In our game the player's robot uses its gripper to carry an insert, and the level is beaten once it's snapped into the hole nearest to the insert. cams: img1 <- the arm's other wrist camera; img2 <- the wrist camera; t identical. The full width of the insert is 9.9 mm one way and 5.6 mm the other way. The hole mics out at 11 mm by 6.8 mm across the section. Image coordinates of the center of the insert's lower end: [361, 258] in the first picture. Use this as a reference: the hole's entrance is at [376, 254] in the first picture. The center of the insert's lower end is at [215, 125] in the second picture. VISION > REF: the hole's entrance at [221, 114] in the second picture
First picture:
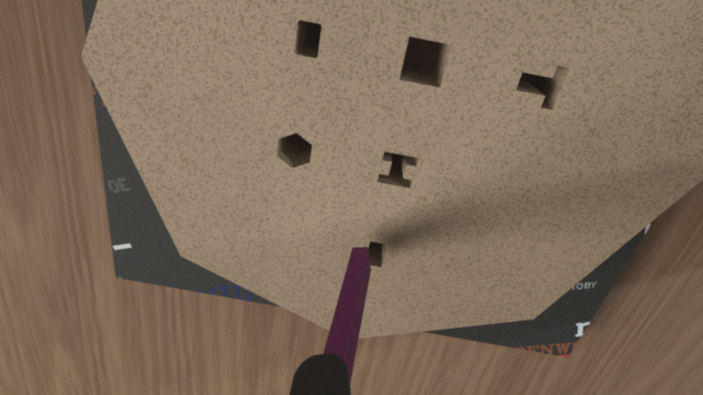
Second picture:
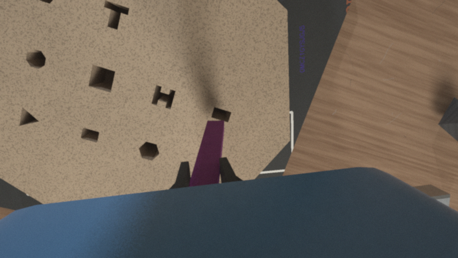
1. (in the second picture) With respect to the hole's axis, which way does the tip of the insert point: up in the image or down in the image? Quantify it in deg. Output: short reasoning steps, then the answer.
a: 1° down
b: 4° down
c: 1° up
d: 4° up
Tip at [215, 125]
50 mm back along its center line: [208, 162]
If it were straight, that would be at [218, 154]
The difference has a component of 7.8 px down in the image
At about 2.21 px/mm, that's 7.8 / 2.21 = 3.5 mm
Its tail end leans asin(3.5 / 50) = 4° that way, so its tip points up in the image
=> d

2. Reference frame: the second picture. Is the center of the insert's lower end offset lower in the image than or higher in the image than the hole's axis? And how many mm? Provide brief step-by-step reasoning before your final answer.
Tip at [215, 125], hole at [221, 114]
Gap along the axis ≈ 6.8 mm
Pushed straight in, it lands at [215, 122]
Its miss has a component of 7.4 px down in the image
Scale that way ≈ 1.58 px/mm
Offset = 7.4 / 1.58 = 4.7 mm
=> Lower, 4.7 mm

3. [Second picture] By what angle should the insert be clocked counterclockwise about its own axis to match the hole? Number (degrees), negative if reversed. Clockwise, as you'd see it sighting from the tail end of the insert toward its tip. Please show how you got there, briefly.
Across its tip, its midline runs from [207, 125] to [224, 125]
Matched to the hole, that would run from [208, 122] to [223, 127]
So it's rolled about 19° counterclockwise
=> -19

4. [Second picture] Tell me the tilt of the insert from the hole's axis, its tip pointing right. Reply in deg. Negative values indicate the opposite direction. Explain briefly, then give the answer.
Tip at [215, 125]
50 mm back along its center line: [208, 162]
If it were straight, that would be at [218, 154]
The difference has a component of 10.0 px left
At about 2.36 px/mm, that's 10.0 / 2.36 = 4.2 mm
Its tail end leans asin(4.2 / 50) = 5° that way, so its tip points right
=> +5
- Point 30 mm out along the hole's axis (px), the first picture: [374, 310]
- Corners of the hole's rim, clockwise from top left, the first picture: [370, 241], [387, 244], [381, 267], [364, 264]
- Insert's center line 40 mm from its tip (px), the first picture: [344, 336]
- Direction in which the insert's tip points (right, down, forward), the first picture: [0.14, -0.41, 0.90]
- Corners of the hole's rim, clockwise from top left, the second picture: [214, 107], [231, 112], [228, 122], [211, 117]
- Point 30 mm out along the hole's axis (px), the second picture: [223, 127]
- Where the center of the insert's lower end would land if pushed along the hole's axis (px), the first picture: [362, 247]

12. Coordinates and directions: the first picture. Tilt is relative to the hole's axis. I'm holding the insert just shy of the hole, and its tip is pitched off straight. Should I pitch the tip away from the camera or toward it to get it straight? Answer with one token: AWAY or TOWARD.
TOWARD

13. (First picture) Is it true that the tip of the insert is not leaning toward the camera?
Yes
